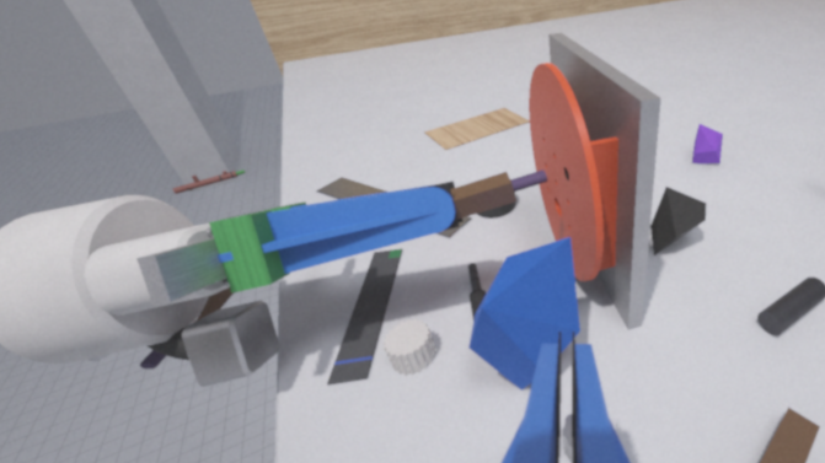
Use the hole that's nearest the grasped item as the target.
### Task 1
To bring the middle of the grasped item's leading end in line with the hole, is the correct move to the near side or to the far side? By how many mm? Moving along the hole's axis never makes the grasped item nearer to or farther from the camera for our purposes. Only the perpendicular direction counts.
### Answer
Hard to tell from this view: somewhere between 3 mm to the near side and 8 mm to the far side. A closer look or another angle would help.

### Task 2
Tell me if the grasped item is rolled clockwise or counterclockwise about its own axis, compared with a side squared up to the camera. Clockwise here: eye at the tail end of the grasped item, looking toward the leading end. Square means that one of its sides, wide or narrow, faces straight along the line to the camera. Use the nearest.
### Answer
clockwise

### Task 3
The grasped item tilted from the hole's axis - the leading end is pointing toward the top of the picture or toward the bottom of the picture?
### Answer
up

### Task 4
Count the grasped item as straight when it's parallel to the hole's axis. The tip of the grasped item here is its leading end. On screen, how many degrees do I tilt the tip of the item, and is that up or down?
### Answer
6°, down

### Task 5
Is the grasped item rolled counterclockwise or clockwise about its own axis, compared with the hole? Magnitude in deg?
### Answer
Can't tell exactly from this view: somewhere between 9° clockwise and 28° counterclockwise. A closer look or another angle would help.

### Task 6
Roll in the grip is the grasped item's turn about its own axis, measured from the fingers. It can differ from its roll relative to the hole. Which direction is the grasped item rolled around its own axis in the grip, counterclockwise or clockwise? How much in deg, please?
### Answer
Hard to tell from this view: probably between 40° clockwise and 3° clockwise. I'd look again from closer, or from another side.

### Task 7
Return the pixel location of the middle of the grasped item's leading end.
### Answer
[545, 175]

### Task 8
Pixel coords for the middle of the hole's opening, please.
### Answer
[566, 173]

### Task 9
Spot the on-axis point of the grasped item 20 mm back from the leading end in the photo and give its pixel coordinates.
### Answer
[510, 186]

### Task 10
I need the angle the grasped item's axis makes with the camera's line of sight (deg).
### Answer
82

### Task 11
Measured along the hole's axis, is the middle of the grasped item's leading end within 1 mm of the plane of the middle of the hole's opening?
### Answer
no

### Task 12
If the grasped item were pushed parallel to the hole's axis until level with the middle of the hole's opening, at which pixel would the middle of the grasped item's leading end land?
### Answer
[566, 171]

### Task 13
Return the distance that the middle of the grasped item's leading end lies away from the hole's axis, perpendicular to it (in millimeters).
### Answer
2
